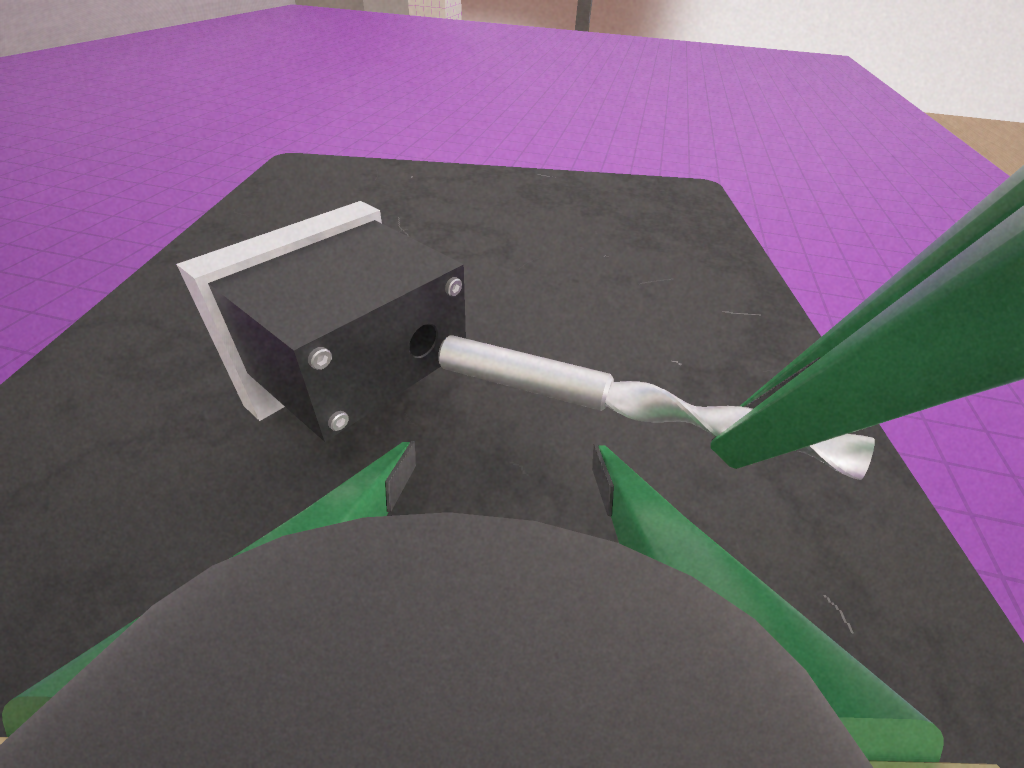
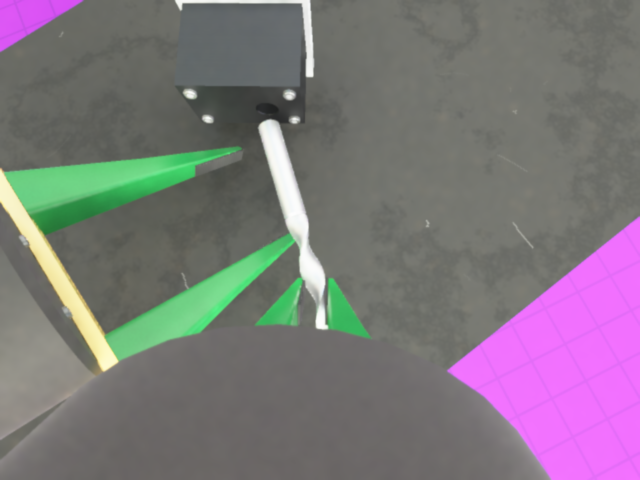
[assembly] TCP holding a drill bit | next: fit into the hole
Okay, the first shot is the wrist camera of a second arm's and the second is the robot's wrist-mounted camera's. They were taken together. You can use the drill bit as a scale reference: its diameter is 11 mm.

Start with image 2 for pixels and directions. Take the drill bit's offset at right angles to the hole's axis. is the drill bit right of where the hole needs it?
yes
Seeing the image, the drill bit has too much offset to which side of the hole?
The right
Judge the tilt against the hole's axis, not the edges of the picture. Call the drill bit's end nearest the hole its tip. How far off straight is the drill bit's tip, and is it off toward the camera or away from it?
7°, away from the camera
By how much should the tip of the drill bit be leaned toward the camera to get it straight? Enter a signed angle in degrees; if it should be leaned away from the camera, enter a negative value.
7°
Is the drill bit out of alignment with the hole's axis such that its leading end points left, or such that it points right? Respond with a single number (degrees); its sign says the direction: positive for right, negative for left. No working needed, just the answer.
-17
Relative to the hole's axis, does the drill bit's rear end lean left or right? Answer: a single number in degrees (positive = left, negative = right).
-17
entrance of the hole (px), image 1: [423, 341]
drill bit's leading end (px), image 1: [445, 351]
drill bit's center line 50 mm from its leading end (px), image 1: [599, 390]
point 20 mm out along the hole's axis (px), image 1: [468, 369]
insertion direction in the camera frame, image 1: [-0.76, -0.47, 0.45]
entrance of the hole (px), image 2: [267, 109]
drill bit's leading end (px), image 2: [268, 124]
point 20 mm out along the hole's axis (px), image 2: [265, 144]
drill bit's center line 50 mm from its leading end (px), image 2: [294, 211]
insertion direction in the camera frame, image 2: [0.02, -0.99, 0.15]
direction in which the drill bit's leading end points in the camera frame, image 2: [-0.29, -0.93, 0.21]
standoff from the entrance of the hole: 9 mm
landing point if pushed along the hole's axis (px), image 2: [269, 109]
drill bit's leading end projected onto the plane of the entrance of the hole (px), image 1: [425, 339]
